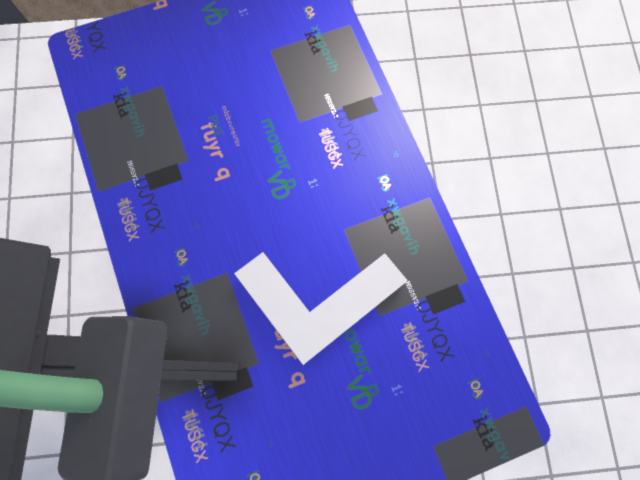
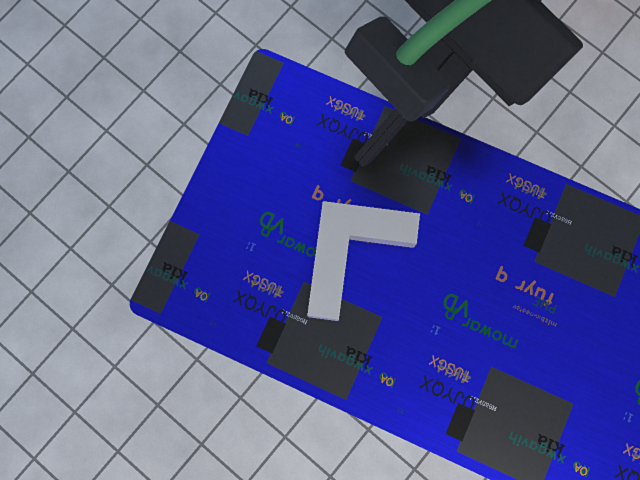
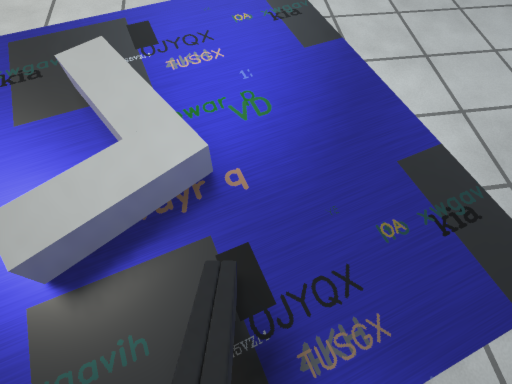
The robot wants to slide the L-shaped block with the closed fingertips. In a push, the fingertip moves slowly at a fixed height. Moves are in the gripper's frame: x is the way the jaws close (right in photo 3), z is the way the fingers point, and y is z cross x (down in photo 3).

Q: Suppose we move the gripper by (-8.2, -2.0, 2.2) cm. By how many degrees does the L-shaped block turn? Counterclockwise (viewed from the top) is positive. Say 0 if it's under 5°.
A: -36
